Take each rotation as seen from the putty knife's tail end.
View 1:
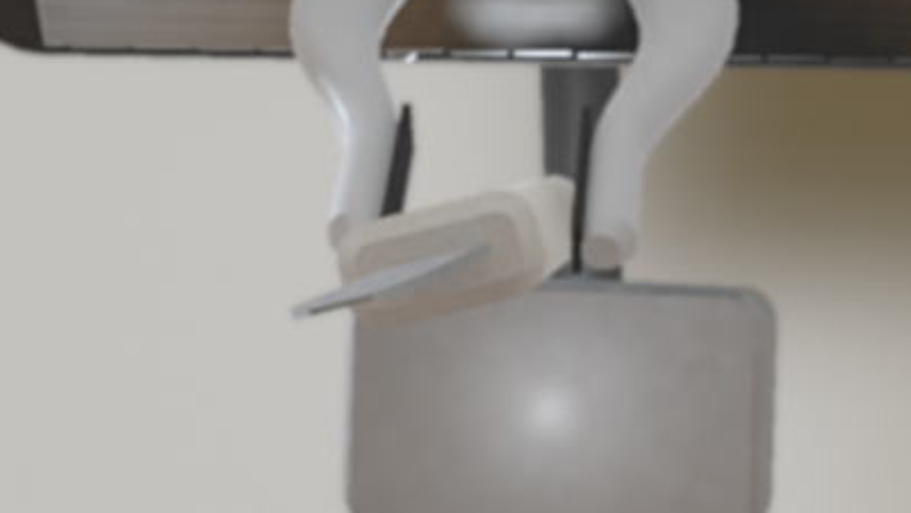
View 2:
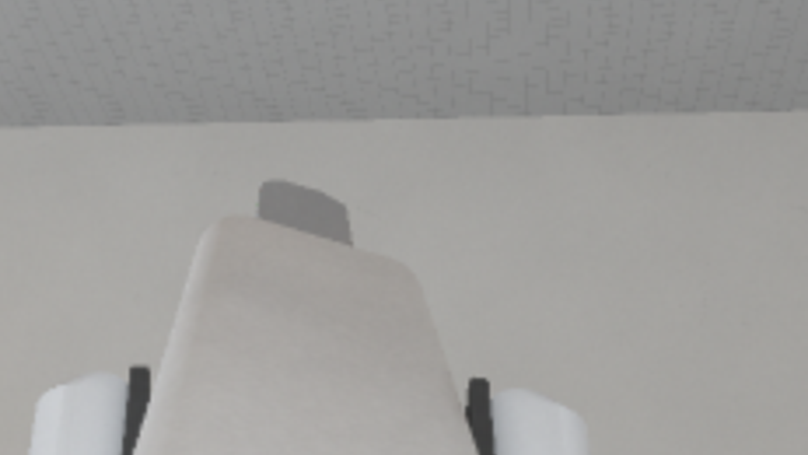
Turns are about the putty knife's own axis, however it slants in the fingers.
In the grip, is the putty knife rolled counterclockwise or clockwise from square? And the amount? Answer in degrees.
clockwise, 15°

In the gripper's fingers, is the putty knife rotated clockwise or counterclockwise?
clockwise
